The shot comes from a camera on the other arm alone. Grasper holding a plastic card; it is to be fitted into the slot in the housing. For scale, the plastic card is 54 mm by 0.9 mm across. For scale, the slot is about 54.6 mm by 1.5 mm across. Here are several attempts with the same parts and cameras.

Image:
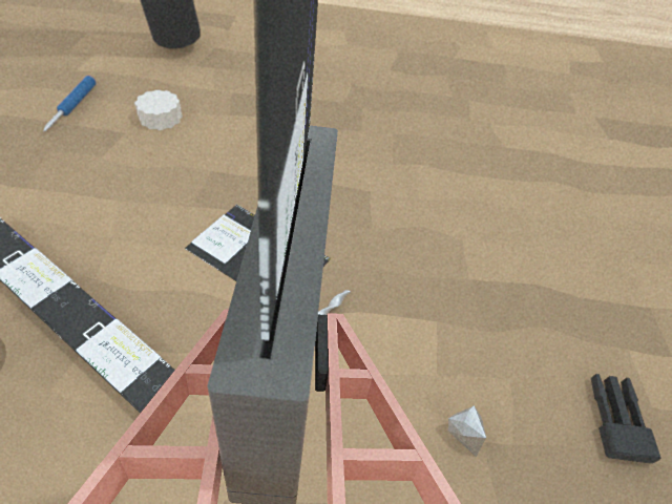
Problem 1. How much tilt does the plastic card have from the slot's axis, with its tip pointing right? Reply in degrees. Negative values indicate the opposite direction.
0

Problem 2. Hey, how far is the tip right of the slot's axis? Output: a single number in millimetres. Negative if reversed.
0.0

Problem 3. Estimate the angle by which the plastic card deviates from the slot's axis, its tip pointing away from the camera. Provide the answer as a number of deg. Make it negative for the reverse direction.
0

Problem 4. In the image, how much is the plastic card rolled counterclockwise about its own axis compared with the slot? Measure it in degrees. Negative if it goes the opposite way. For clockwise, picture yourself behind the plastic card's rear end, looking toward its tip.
0

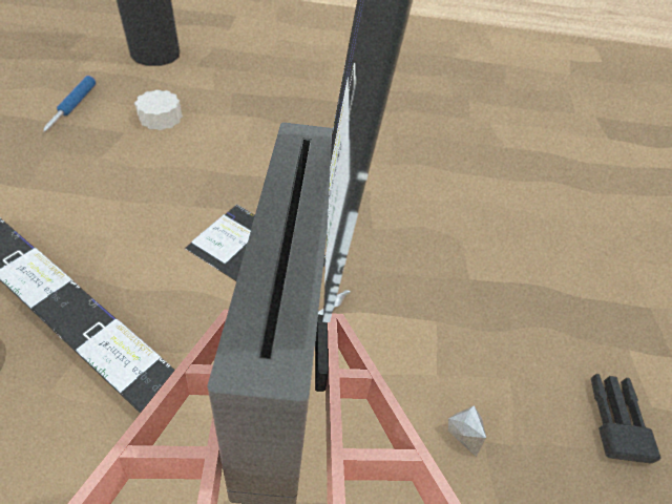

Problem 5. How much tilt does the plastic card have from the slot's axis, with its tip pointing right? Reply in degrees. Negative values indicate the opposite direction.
-4

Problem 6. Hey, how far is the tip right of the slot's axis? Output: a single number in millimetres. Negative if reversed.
6.7

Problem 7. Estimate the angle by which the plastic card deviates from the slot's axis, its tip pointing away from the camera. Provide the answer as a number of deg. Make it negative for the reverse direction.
-4

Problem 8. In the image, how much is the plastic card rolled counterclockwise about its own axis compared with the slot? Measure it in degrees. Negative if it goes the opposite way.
2

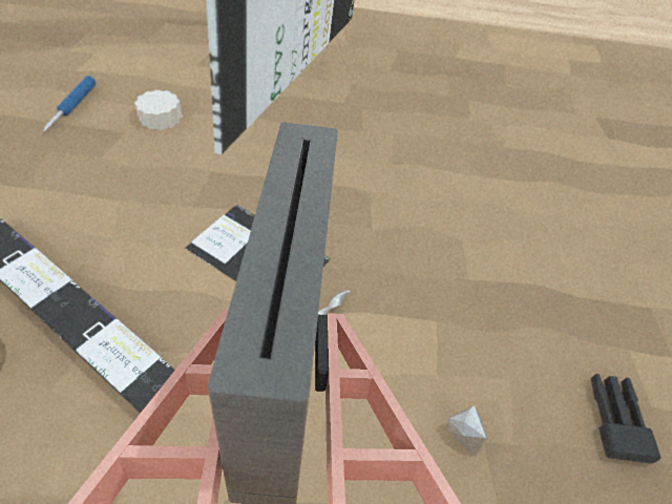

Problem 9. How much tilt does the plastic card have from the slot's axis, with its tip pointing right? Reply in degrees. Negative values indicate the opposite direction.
-2

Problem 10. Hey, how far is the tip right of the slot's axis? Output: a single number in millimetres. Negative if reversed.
0.4

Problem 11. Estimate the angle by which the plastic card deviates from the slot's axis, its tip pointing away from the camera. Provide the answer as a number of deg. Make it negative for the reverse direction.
0

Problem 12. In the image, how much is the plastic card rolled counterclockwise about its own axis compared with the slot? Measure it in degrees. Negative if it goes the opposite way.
-15

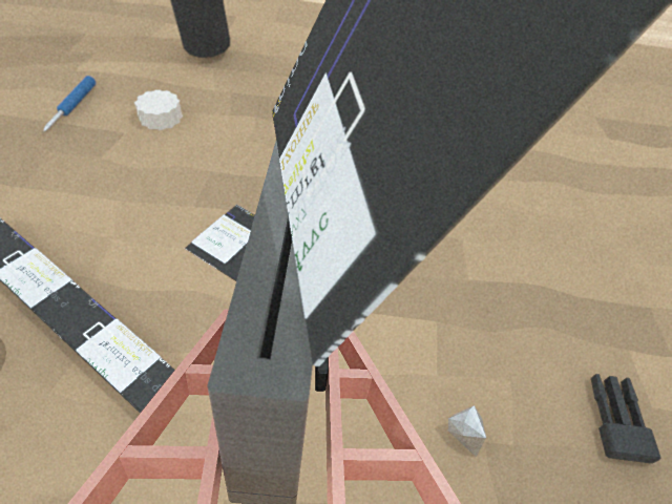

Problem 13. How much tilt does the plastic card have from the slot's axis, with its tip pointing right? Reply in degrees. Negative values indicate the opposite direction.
-23

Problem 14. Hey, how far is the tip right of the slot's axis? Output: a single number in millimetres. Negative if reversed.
-0.2

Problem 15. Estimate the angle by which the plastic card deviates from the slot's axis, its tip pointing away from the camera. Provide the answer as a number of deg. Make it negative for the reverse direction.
2

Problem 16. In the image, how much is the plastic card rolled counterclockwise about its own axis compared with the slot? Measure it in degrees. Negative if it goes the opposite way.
15

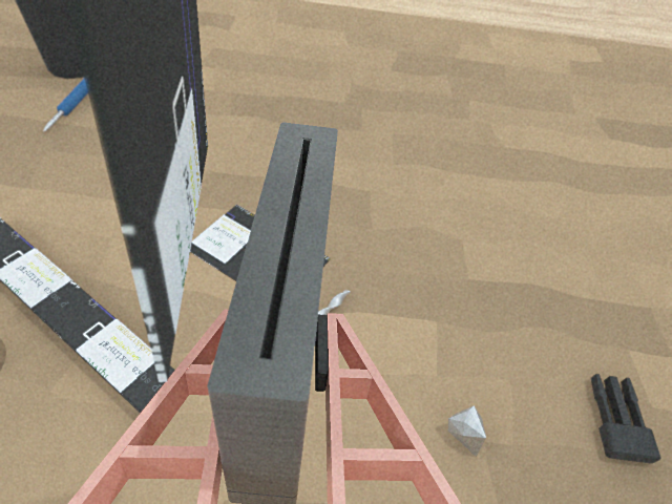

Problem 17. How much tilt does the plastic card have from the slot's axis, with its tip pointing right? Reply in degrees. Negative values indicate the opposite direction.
-1

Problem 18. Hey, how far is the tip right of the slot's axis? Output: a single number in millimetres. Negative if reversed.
-16.3

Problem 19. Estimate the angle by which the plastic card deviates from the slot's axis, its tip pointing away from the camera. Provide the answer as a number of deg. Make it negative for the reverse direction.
-4

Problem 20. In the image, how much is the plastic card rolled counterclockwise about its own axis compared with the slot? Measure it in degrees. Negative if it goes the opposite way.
10

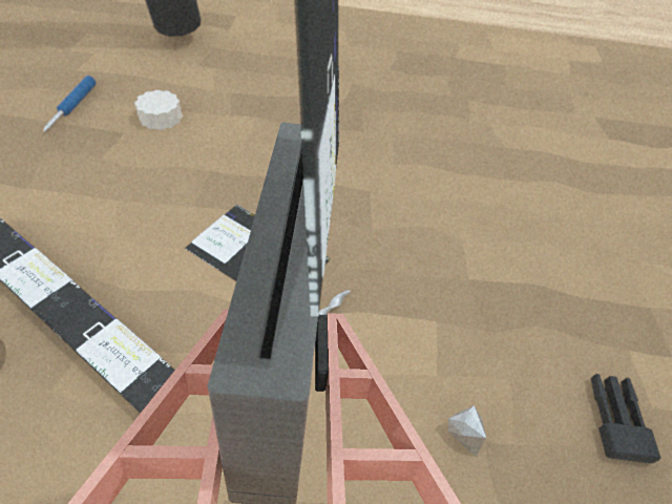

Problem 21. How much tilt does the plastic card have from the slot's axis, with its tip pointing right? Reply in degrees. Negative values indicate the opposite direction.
6

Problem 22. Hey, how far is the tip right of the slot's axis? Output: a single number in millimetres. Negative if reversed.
6.2

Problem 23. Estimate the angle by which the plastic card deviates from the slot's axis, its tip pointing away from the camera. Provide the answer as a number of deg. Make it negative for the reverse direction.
-10

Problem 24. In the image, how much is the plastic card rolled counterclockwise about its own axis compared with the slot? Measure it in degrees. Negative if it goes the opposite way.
0

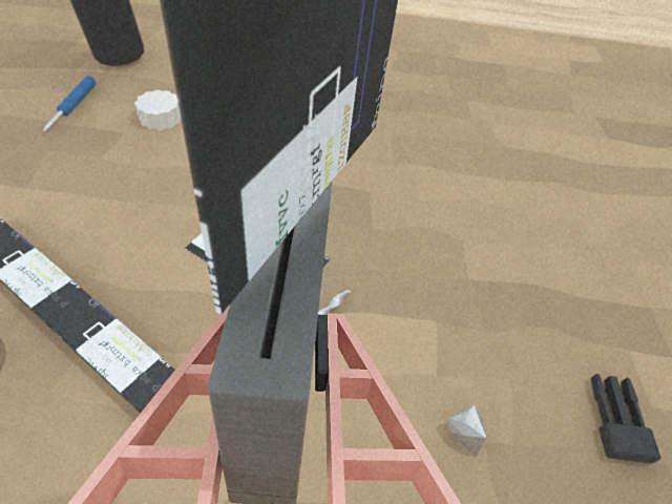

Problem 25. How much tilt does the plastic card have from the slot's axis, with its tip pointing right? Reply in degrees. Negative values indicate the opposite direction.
1

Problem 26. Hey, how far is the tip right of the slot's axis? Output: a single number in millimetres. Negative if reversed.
3.4

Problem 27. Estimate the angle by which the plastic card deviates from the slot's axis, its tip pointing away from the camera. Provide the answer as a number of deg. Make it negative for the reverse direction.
4

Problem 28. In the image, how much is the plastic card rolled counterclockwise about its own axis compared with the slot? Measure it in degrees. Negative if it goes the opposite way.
-23

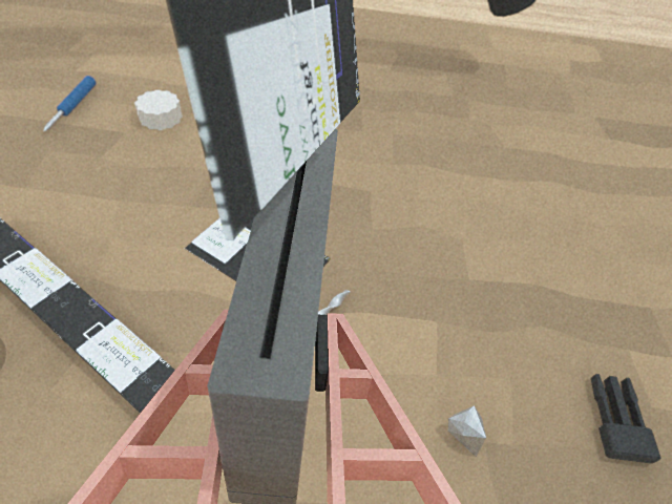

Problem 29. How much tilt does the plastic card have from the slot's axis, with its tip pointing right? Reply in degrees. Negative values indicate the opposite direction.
11

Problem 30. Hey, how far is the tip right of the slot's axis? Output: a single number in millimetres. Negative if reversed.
3.0

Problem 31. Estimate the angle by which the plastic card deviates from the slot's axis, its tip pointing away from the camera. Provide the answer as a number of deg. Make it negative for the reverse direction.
-15

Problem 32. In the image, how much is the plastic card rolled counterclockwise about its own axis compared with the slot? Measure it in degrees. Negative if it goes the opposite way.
-13
